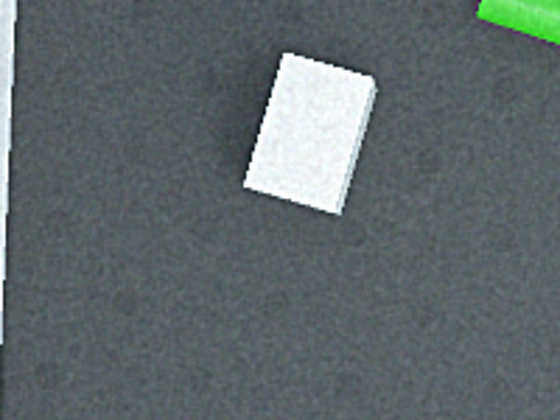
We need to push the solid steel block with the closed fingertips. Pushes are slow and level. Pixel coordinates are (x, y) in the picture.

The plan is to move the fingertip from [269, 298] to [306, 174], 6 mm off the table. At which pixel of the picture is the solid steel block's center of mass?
[313, 136]

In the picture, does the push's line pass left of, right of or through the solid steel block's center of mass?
Through it

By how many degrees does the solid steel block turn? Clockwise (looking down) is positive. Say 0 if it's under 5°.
0
